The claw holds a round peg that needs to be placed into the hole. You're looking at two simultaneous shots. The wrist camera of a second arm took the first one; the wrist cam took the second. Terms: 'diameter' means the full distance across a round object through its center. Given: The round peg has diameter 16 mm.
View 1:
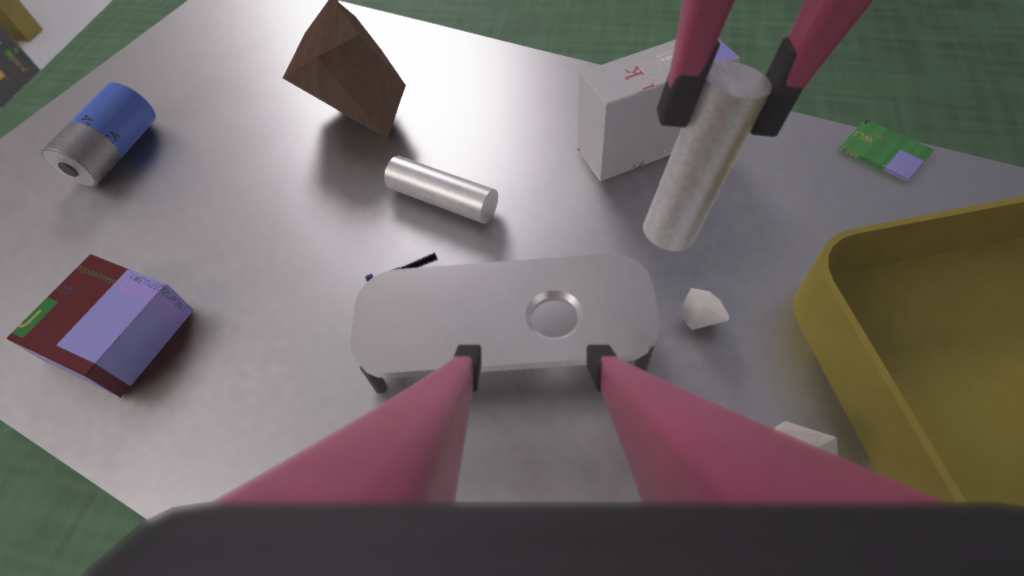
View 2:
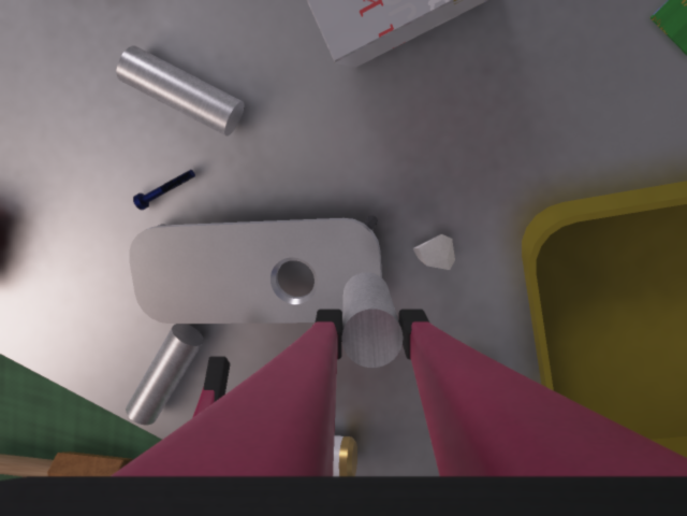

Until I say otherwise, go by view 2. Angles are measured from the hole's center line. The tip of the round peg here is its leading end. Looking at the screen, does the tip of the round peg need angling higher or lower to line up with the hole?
Higher
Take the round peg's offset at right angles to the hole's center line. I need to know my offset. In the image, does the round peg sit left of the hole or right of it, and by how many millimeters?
Right of it, 35.4 mm
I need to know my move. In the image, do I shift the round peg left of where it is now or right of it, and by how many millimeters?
Left of it, 35.4 mm
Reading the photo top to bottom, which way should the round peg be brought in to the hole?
Toward the bottom
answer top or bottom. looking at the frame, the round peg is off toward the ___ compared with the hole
top
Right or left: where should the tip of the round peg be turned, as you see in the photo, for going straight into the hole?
right
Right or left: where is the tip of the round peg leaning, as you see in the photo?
left
